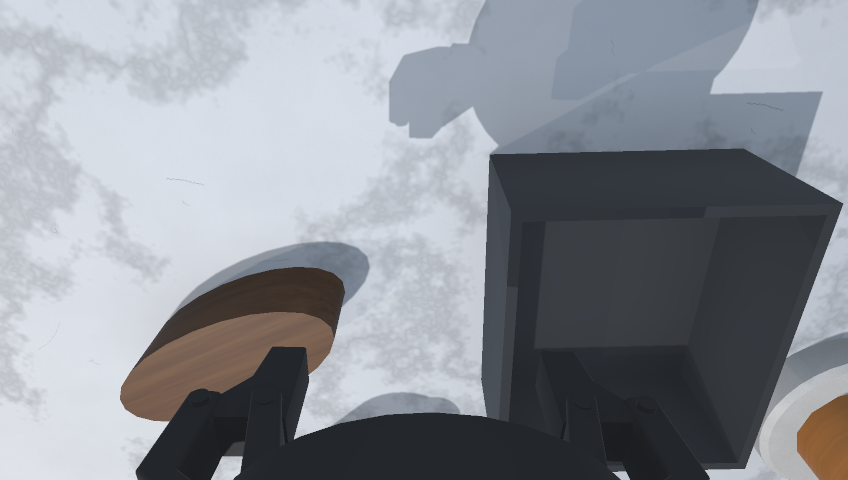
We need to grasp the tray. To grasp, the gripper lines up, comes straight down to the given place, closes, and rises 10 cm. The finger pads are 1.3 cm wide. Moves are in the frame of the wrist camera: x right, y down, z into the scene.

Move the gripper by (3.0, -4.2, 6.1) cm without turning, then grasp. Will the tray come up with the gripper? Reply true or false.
true

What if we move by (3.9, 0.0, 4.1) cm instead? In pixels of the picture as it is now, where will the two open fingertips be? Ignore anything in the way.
(443, 337) and (622, 340)
